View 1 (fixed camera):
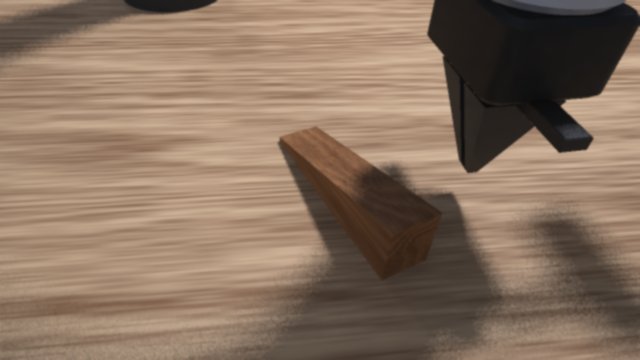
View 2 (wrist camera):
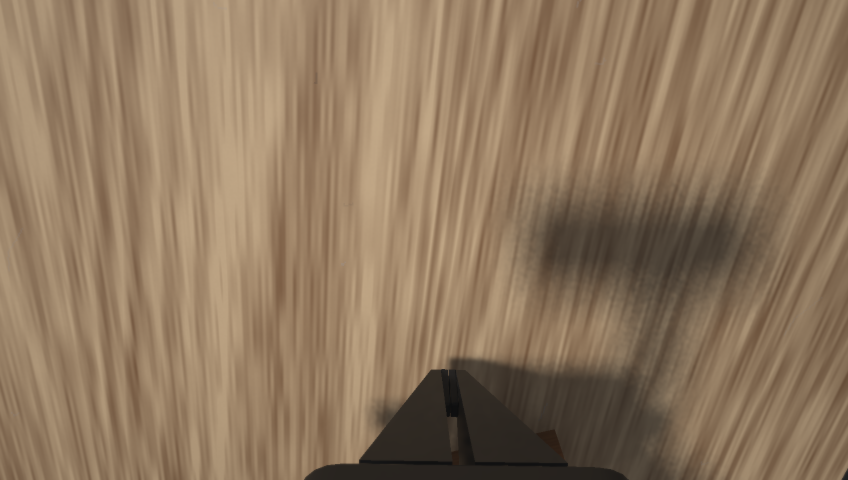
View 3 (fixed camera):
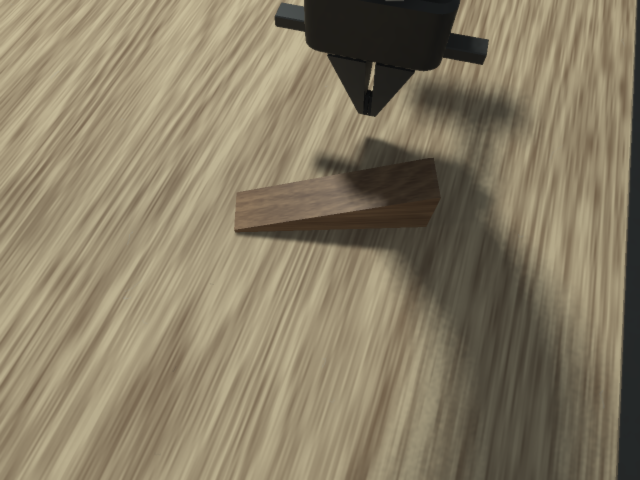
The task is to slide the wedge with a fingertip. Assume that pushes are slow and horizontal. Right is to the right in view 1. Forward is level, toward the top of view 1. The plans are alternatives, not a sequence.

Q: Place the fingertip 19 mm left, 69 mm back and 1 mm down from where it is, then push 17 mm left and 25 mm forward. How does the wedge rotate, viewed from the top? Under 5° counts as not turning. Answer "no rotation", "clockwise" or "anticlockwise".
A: no rotation

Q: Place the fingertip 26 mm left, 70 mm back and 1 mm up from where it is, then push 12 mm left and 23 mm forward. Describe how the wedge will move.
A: It slides along with almost no turn.

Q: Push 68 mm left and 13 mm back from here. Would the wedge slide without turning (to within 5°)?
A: No.

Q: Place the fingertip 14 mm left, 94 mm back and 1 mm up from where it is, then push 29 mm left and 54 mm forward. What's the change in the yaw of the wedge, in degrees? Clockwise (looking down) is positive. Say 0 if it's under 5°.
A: 0

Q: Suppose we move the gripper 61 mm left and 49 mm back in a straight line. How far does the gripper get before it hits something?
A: About 37 mm

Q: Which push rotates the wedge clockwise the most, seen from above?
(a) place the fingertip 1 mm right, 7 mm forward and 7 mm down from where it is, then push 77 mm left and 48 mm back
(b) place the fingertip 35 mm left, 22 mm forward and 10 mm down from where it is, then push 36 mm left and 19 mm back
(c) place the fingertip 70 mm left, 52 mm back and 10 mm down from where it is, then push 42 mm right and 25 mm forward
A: (a)

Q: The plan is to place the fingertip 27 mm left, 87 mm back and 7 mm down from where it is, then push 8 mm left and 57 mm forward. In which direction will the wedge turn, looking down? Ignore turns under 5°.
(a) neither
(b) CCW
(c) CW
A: b

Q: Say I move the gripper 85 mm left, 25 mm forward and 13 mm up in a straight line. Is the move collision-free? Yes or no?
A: Yes

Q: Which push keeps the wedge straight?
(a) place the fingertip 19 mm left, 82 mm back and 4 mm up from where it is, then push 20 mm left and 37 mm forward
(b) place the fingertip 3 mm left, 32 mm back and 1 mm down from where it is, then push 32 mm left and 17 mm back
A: (a)
